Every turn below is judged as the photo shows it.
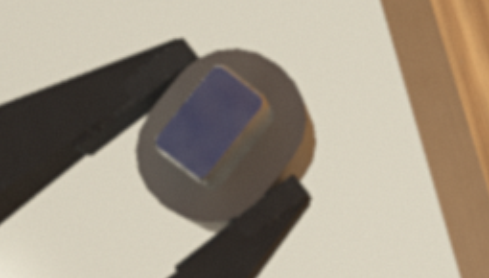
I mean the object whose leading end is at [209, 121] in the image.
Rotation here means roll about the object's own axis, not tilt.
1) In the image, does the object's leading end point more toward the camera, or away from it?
Toward

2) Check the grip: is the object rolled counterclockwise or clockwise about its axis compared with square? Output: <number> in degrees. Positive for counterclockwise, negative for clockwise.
13
